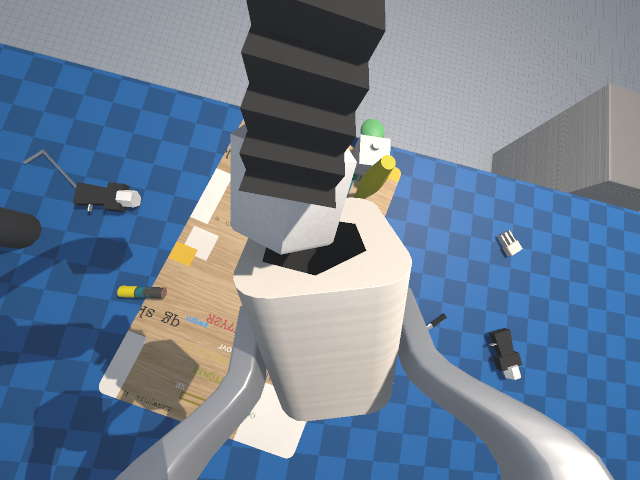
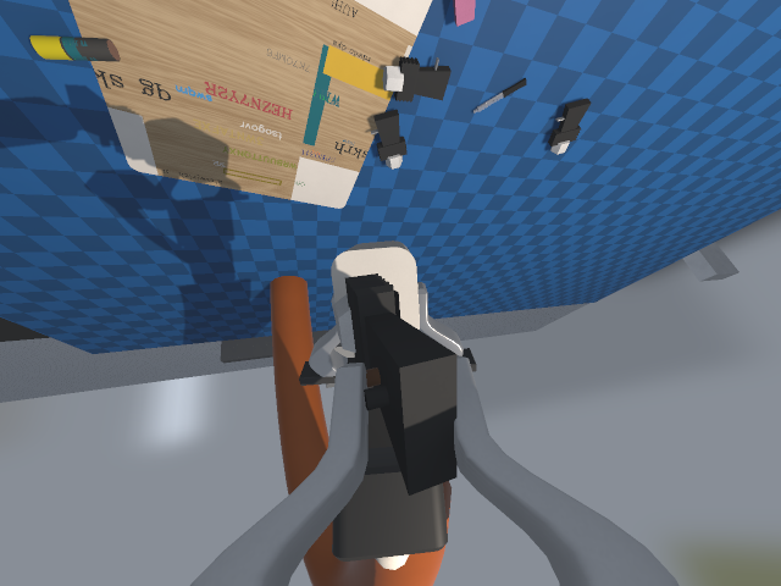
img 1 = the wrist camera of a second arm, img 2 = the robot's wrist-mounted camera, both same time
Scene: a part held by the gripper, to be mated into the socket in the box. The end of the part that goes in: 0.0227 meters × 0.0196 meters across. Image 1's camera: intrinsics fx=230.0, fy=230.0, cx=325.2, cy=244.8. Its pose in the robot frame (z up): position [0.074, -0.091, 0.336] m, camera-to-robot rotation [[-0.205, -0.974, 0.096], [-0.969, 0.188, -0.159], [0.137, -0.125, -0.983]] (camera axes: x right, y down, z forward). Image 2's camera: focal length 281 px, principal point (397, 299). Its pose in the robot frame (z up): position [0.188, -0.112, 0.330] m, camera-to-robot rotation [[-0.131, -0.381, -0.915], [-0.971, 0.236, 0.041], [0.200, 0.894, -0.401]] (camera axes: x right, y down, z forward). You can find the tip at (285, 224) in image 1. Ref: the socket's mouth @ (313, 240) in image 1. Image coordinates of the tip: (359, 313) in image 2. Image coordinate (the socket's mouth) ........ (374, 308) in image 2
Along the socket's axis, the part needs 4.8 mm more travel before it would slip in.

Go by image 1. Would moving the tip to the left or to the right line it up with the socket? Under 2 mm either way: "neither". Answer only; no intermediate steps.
Right

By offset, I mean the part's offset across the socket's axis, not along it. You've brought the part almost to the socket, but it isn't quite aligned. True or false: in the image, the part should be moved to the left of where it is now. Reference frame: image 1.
False

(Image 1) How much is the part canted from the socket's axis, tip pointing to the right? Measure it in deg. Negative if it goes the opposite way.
-17

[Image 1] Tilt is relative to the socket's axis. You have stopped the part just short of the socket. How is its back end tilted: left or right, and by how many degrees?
Right, 17°

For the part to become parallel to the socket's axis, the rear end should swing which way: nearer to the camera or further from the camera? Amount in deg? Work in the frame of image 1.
5° further

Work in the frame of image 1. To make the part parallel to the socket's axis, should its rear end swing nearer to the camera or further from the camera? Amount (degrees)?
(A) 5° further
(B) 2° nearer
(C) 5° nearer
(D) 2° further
A
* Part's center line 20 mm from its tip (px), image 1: (300, 122)
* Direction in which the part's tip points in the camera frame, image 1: [-0.23, 0.81, 0.55]
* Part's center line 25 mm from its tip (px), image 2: (374, 337)
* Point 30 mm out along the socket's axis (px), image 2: (368, 335)
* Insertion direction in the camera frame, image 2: [-0.02, -0.26, 0.97]
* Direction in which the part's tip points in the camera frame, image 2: [-0.32, -0.27, 0.91]
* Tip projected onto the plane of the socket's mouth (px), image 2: (360, 309)
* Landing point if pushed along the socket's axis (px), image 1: (289, 243)

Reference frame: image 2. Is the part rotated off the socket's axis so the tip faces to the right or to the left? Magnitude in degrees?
17° left

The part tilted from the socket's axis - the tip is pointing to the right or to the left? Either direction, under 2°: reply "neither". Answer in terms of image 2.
Left

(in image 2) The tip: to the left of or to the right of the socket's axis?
Left

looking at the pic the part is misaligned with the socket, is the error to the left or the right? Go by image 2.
to the left
